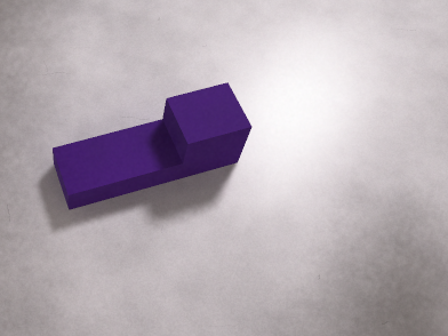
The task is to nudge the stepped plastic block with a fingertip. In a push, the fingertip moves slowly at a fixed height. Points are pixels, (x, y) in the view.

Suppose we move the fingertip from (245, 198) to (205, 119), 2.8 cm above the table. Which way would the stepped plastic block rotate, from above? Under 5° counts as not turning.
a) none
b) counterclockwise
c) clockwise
b

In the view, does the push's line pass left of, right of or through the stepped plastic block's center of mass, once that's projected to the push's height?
Right of it

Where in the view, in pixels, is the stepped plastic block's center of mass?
(163, 146)

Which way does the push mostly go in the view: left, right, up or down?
up
